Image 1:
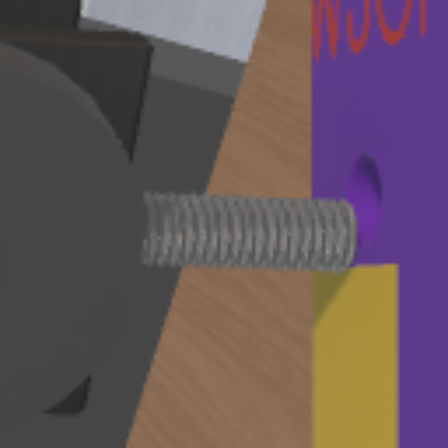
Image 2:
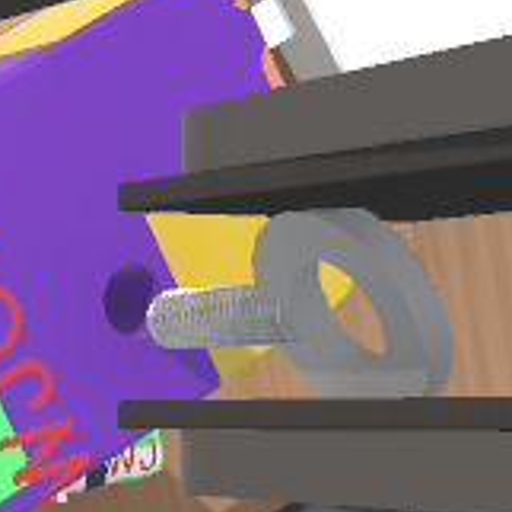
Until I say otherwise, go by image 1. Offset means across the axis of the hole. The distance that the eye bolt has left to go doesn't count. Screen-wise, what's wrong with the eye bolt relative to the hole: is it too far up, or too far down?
It's too far down on the screen.

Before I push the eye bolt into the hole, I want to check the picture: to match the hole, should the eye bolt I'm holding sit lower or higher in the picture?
higher

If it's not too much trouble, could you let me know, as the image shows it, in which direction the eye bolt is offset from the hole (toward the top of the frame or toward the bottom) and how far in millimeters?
Toward the bottom of the frame, 1.9 mm

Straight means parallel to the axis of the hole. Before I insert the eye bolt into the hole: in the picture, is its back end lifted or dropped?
Lifted

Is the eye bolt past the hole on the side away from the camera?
Yes
